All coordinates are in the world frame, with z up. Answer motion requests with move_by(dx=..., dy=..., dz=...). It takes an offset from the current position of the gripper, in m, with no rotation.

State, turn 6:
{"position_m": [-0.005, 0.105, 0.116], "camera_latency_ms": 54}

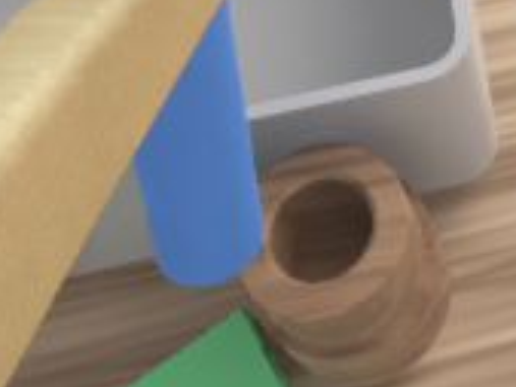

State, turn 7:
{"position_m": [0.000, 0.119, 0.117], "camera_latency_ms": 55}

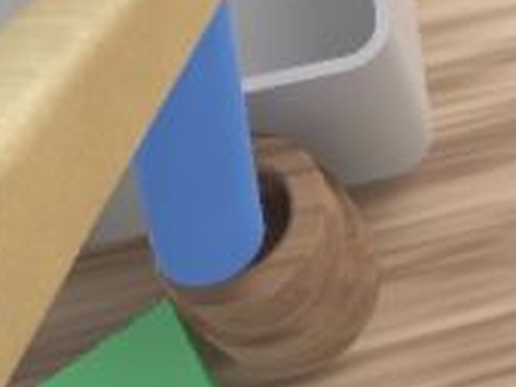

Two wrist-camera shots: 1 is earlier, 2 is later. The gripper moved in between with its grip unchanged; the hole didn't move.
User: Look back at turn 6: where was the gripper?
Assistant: [-0.005, 0.105, 0.116]
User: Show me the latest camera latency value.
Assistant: 55 ms
